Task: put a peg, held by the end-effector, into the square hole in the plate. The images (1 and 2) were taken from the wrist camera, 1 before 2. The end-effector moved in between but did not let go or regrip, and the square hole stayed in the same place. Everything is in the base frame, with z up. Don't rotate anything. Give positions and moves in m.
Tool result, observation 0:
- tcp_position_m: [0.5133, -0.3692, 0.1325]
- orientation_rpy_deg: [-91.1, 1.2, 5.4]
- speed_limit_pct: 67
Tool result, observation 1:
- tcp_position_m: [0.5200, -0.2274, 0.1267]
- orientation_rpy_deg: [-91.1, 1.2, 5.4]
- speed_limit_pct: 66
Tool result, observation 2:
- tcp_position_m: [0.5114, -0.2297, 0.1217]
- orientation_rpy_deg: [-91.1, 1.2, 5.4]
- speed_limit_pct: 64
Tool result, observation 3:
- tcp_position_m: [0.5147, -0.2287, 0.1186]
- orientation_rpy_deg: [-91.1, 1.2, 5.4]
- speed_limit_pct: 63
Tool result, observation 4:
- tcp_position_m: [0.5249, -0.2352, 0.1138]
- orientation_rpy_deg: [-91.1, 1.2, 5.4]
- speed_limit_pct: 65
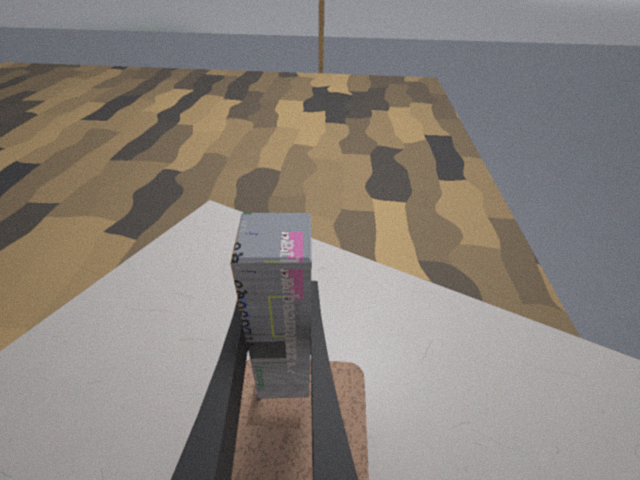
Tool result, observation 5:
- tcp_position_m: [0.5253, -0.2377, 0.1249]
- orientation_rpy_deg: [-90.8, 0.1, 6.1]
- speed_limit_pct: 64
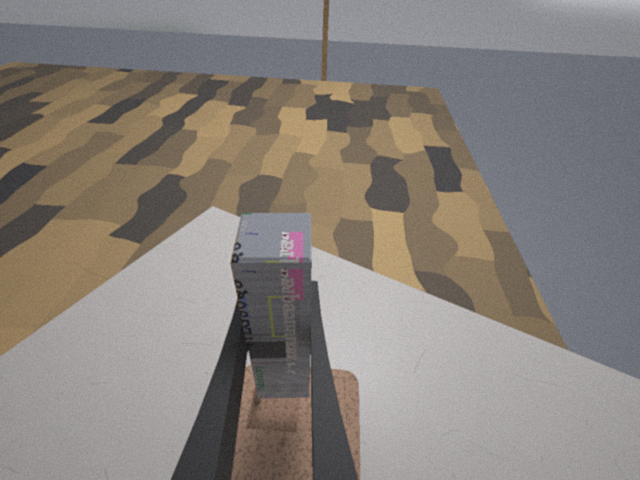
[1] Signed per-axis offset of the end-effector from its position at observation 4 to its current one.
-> [0.0004, -0.0025, 0.0111]

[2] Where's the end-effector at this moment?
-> [0.5253, -0.2377, 0.1249]
